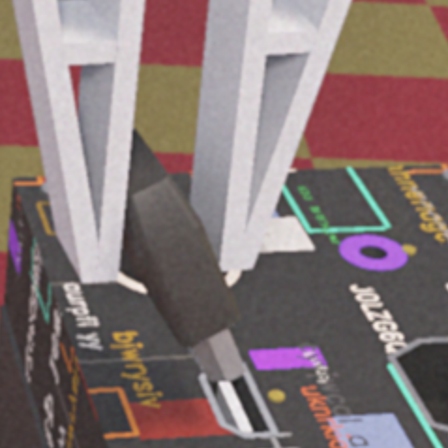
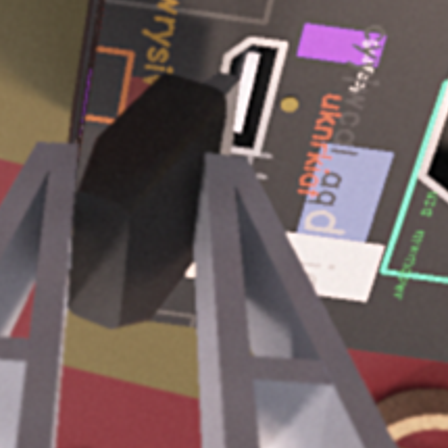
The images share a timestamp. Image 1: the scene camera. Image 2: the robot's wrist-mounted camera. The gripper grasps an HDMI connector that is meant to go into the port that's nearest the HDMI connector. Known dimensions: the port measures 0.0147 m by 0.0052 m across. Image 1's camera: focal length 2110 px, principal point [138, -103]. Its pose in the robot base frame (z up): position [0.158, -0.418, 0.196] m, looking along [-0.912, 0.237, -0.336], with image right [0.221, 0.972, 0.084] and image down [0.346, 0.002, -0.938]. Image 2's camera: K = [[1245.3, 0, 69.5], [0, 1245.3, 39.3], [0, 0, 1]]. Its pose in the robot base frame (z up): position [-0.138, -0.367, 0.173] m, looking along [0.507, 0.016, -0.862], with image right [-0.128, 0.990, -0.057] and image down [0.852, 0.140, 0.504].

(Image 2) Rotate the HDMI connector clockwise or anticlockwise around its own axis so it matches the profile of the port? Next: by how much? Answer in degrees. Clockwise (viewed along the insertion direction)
Clockwise, 5 deg
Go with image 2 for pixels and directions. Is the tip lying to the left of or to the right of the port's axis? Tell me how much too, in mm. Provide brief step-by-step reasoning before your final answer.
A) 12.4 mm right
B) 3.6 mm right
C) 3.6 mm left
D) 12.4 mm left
Tip at [216, 124], port at [244, 96]
Gap along the axis ≈ 6.9 mm
Pushed straight in, it lands at [213, 92]
Its miss has a component of 30.1 px to the left
Scale that way ≈ 8.46 px/mm
Offset = 30.1 / 8.46 = 3.6 mm
Answer: C
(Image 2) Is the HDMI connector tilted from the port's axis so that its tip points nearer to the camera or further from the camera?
Further
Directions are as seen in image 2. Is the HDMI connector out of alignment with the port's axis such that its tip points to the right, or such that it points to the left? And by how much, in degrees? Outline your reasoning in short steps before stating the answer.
Tip at [216, 124]
20 mm back along its center line: [141, 211]
If it were straight, that would be at [225, 236]
The difference has a component of 81.4 px to the left
At about 9.93 px/mm, that's 81.4 / 9.93 = 8.2 mm
Its tail end leans asin(8.2 / 20) = 24° that way, so its tip points to the right
Answer: Right, 24 deg
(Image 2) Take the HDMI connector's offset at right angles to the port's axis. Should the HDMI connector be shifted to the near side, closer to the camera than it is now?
No
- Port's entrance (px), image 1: [235, 399]
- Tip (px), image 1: [212, 353]
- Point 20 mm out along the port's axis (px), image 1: [251, 259]
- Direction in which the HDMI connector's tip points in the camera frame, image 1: [0.34, 0.85, 0.40]
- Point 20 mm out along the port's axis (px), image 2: [256, 200]
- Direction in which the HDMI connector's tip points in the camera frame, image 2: [0.48, -0.39, 0.79]
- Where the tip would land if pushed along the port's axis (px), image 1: [207, 401]
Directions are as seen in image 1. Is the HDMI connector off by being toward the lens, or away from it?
Toward the lens, 1.1 mm.
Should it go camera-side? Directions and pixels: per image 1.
No.
